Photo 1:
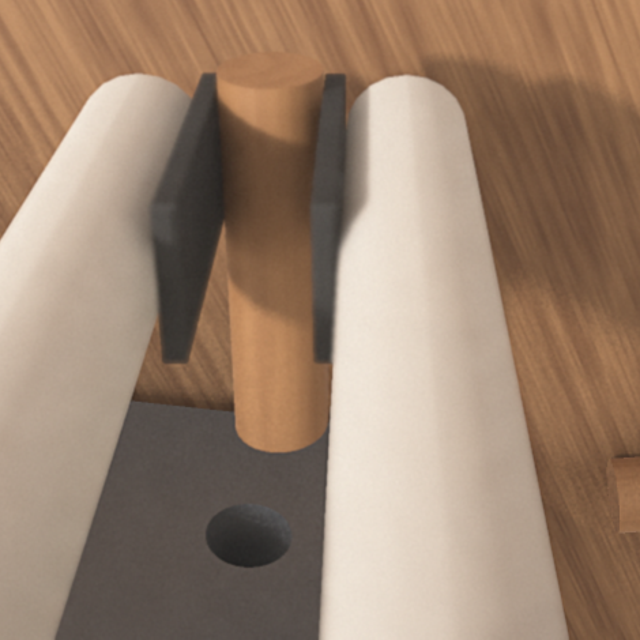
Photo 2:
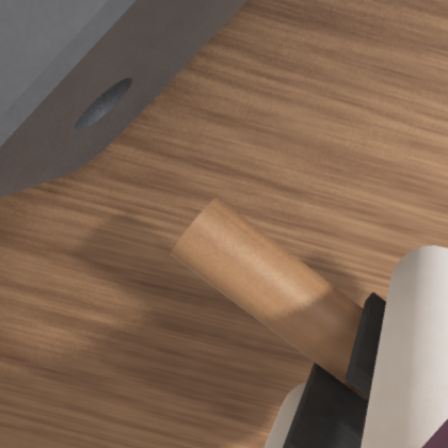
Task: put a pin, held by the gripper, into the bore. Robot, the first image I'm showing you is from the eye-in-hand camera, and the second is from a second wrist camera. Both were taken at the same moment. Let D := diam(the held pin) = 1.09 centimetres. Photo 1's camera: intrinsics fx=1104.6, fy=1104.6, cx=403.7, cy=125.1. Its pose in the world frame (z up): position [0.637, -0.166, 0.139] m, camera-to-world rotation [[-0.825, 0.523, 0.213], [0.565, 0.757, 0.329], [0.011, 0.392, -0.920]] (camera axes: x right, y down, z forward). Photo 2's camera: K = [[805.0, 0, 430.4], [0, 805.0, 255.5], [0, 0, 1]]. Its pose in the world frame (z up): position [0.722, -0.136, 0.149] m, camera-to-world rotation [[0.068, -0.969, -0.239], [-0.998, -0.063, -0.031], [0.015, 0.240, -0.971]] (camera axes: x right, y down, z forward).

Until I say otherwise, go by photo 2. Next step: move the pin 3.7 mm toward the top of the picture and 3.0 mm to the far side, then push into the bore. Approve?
No. Swing the pin's tail end 7° toward the bottom of the picture and 3° to the far side, pivoting on its tip. Then make that move, and push it straight in.

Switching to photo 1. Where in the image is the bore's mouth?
(248, 534)

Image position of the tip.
(282, 421)

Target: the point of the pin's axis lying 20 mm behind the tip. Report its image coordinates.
(277, 276)

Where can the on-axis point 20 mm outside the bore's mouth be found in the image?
(263, 409)

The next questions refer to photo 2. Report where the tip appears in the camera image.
(194, 225)

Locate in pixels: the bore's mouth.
(103, 104)

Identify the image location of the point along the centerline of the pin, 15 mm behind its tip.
(276, 287)

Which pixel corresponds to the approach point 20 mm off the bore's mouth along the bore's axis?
(204, 201)

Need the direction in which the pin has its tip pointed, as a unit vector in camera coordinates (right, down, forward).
[-0.77, -0.61, -0.16]

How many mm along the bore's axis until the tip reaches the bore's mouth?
21.6 mm

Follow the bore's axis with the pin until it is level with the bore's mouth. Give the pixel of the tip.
(81, 118)

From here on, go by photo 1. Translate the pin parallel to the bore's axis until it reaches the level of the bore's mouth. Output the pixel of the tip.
(265, 560)
